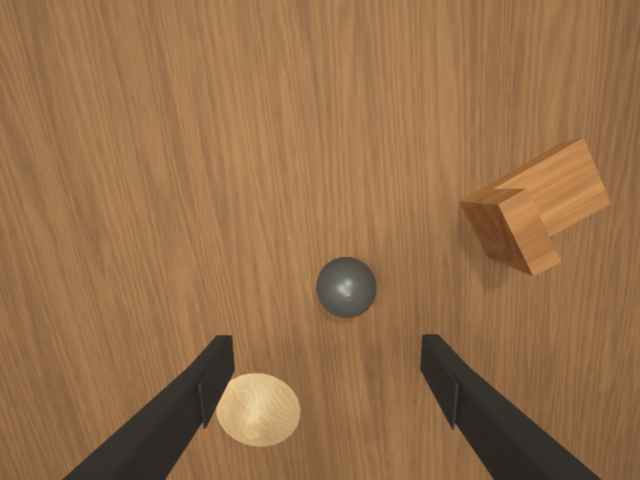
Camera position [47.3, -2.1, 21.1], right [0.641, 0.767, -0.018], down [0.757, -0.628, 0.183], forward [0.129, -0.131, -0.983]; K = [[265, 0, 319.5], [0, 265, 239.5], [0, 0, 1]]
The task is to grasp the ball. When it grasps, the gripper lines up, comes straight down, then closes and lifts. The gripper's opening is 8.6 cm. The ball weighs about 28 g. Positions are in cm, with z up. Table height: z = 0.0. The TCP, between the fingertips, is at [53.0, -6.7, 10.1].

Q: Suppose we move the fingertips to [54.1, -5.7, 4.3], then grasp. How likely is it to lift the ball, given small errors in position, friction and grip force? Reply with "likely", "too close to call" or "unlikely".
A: unlikely

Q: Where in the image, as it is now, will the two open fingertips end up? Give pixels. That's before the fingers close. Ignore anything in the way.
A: [284, 304] and [411, 303]

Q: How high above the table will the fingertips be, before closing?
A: 4.3 cm

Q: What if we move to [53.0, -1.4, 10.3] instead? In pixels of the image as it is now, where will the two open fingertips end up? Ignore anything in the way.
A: [320, 285] and [524, 284]

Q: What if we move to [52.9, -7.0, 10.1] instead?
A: [229, 355] and [415, 355]
